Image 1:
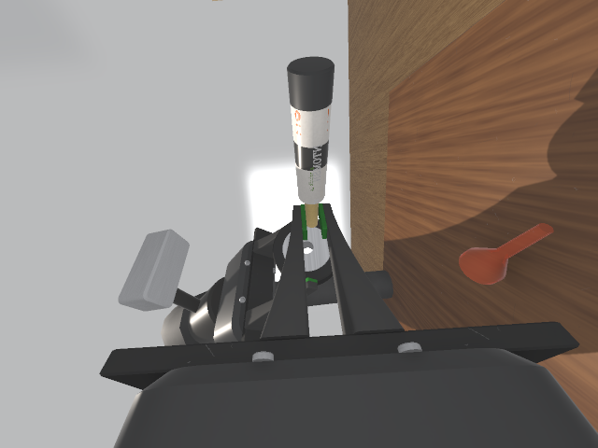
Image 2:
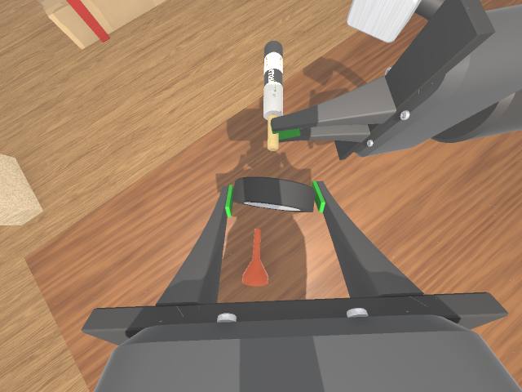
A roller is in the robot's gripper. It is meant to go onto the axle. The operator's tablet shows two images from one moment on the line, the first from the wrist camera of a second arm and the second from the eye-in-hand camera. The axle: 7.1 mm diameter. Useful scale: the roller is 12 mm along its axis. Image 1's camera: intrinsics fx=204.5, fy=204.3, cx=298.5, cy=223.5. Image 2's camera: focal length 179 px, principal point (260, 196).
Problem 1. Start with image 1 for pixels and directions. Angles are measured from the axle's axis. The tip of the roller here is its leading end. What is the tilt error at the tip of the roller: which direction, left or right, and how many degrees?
Left, 2°
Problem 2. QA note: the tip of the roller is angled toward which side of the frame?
Left
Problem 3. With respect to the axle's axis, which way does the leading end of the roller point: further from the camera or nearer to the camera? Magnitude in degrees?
7 deg nearer
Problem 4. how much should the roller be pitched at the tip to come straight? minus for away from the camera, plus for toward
-7°
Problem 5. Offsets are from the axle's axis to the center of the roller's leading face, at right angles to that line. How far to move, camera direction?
1.0 mm away from the camera.
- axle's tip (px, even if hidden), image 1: (311, 224)
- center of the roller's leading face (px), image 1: (306, 247)
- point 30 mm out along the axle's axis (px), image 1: (311, 248)
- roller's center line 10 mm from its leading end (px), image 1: (307, 252)
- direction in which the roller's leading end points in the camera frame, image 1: [-0.09, -0.48, -0.87]
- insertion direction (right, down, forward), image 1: [-0.05, -0.59, -0.81]
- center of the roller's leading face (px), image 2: (274, 186)
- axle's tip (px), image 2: (273, 149)
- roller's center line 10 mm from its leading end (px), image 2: (272, 203)
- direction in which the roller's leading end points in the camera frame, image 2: [0.14, -0.98, 0.12]
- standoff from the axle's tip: 25.7 mm
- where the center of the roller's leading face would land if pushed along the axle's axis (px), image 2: (274, 147)
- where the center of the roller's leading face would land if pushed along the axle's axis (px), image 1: (305, 225)
